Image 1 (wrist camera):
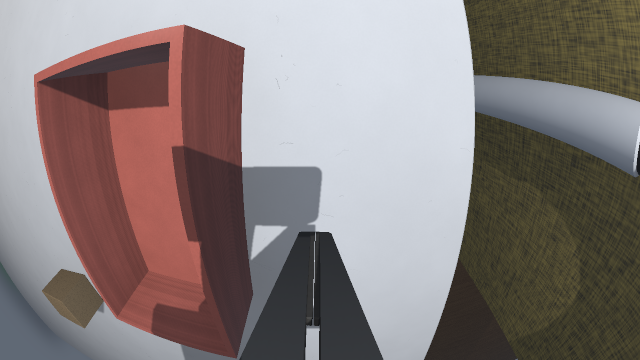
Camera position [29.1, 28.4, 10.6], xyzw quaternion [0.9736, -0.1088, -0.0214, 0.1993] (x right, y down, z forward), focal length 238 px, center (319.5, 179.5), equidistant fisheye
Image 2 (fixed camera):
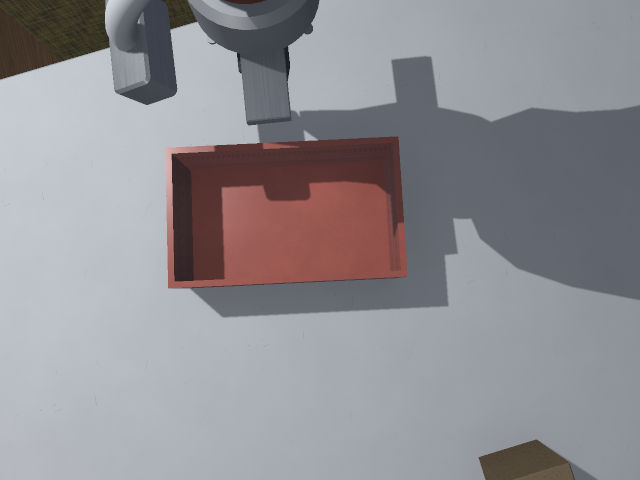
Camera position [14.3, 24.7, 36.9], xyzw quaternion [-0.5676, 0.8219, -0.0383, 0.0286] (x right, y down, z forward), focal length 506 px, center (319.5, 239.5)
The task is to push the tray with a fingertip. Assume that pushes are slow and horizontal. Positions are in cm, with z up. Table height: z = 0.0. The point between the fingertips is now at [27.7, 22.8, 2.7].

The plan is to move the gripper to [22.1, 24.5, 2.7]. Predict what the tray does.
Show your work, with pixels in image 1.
The push goes from [315, 235] to [184, 220].
In image 1, it goes mostly left.
The center of mass is at [153, 208]. Projected to the push's height, it's at [145, 216].
The push's line passes through the center of mass.
Pushing left, through the center of mass, slides it with almost no turn.
Answer: It slides along with almost no turn.
